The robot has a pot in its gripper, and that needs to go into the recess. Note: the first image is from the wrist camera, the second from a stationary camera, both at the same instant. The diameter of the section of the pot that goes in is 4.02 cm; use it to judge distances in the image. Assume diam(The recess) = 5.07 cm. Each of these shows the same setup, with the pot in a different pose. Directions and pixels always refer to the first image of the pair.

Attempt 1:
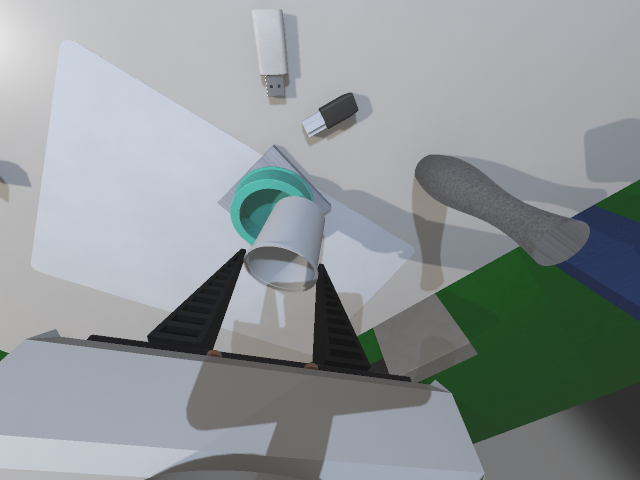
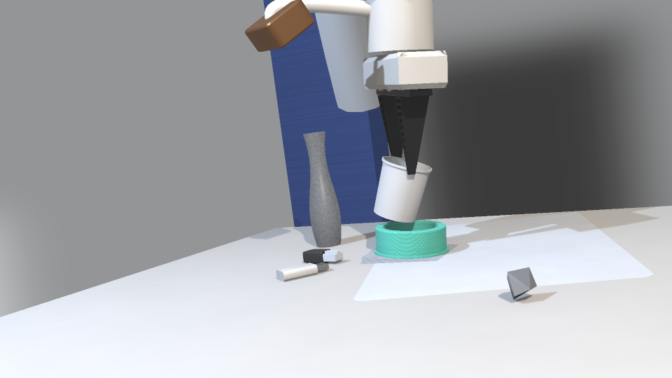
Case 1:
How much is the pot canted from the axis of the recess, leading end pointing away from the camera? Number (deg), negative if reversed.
-13
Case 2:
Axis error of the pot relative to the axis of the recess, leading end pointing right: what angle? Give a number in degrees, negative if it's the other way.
9

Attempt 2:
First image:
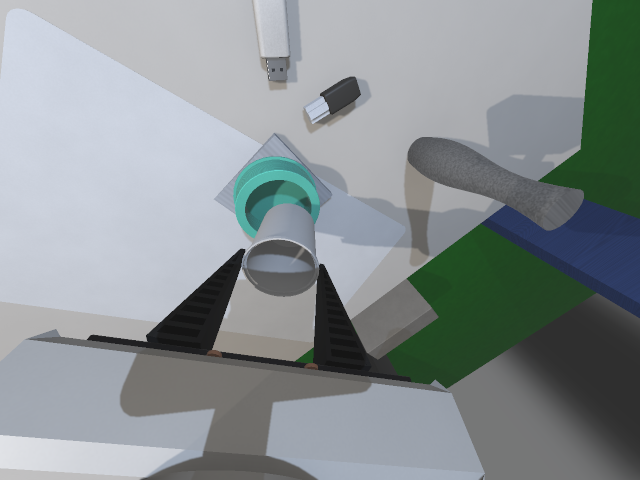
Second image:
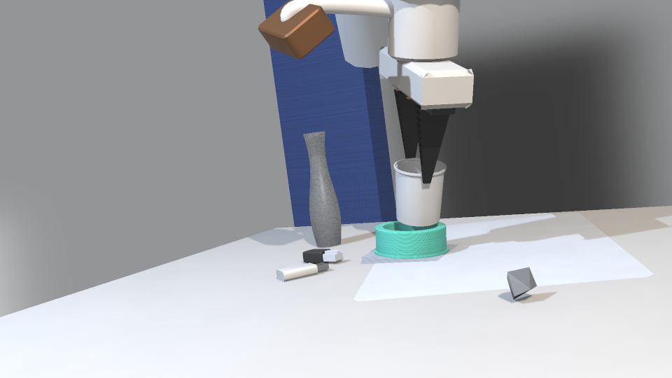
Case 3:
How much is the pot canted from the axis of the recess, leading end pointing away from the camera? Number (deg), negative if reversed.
5
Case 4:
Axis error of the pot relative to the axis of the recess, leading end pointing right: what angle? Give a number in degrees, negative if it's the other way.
13

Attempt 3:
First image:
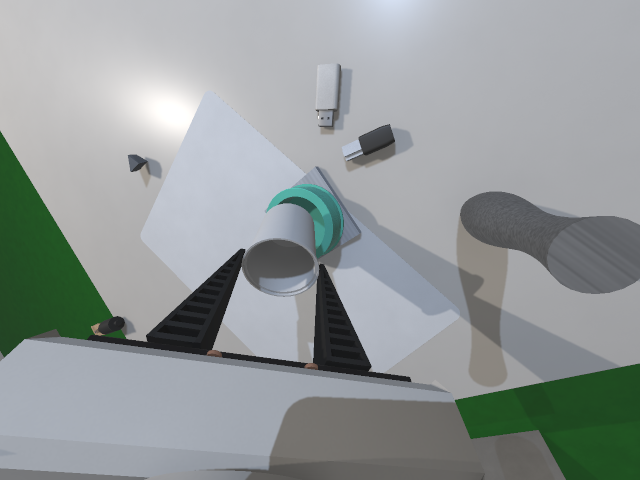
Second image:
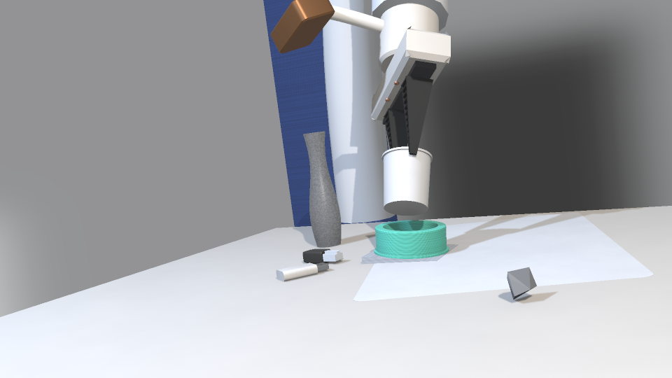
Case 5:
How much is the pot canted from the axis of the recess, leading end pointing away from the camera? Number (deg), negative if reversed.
13
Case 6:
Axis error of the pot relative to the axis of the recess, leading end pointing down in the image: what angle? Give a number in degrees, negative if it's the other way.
-26

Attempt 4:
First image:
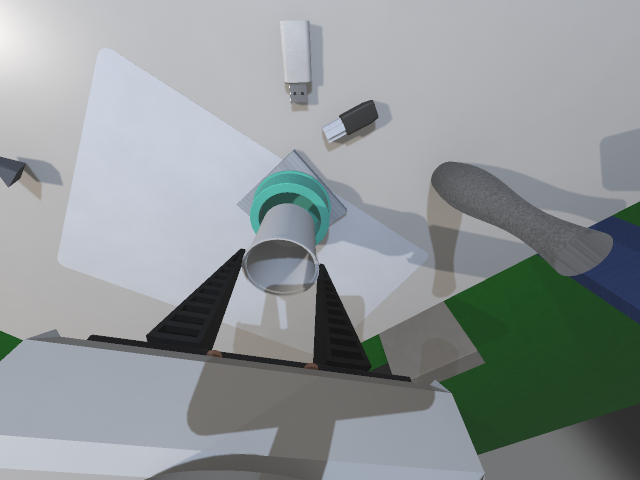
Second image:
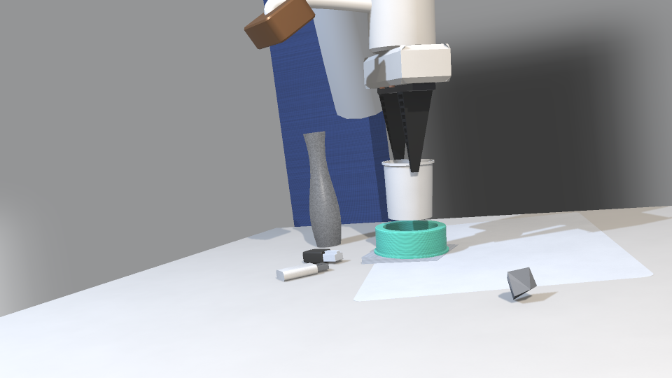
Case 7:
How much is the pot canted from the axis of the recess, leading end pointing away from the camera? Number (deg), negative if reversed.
0
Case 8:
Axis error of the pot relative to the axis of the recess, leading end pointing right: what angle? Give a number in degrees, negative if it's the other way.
0

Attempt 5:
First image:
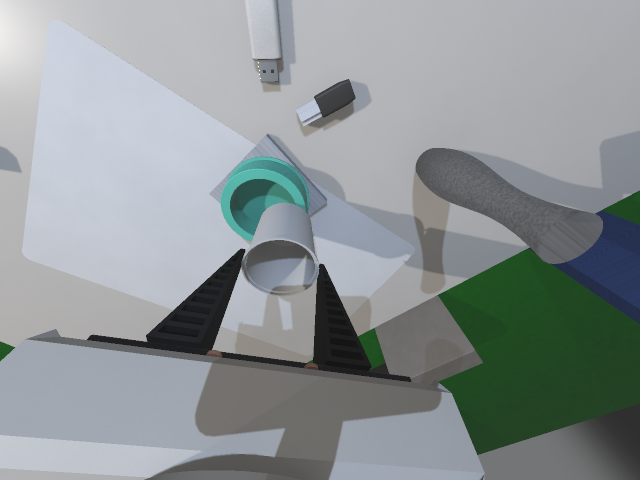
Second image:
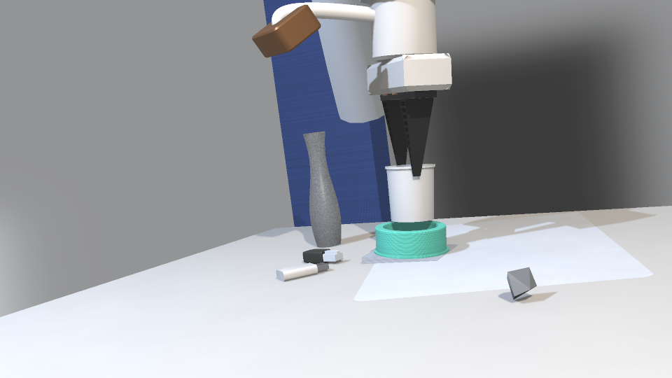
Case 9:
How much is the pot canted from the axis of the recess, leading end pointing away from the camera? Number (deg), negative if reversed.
0
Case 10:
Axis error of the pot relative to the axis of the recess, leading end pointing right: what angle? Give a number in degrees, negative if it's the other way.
-3
